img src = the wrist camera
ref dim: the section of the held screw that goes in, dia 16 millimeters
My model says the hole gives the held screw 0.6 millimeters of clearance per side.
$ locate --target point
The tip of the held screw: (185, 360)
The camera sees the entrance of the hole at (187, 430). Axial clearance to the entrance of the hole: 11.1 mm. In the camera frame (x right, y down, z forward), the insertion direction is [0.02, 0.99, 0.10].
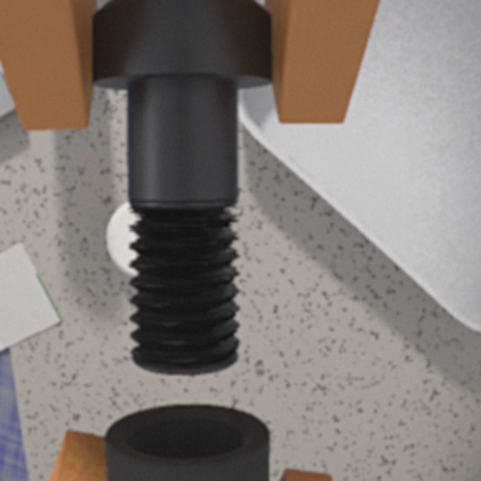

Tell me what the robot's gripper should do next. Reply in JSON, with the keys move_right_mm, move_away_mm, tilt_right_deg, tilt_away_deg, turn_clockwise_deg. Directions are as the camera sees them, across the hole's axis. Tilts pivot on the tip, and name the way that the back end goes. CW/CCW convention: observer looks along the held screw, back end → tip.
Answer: {"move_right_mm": 0.0, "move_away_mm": 0.3, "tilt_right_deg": -1, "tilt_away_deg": 0, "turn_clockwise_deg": 0}
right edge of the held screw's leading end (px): (235, 359)
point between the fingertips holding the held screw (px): (182, 75)
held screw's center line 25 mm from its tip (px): (183, 185)
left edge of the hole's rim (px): (129, 431)
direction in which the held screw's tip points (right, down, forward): [0.01, 0.99, 0.11]
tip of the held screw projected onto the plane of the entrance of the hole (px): (187, 431)
